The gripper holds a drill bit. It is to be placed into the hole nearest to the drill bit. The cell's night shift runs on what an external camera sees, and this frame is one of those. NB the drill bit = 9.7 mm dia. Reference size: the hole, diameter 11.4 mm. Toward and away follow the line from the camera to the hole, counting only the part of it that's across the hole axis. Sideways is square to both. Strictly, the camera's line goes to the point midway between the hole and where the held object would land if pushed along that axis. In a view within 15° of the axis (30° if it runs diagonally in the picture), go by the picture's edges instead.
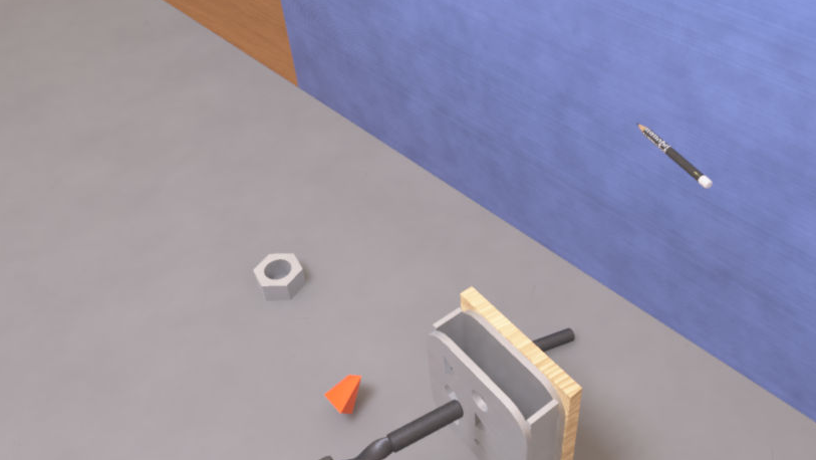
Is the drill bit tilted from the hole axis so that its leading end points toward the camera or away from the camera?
toward
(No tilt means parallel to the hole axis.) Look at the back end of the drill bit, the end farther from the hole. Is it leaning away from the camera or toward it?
Away
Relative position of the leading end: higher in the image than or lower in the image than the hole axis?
higher
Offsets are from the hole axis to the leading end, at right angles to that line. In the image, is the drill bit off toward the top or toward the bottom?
Top
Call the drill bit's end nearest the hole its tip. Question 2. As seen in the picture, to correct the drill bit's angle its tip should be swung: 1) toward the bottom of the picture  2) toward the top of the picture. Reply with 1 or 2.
2
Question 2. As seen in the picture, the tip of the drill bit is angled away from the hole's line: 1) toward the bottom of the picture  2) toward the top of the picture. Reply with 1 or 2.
1
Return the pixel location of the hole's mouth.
(479,400)
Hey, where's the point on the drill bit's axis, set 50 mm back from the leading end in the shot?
(370,454)
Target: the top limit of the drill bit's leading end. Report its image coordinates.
(456,400)
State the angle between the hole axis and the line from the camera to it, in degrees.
70.5°
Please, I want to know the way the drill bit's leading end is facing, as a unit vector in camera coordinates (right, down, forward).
[0.86, -0.36, 0.35]
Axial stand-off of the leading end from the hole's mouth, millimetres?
11 mm
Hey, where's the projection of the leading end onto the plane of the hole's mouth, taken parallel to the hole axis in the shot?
(476,395)
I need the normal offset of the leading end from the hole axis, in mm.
3 mm
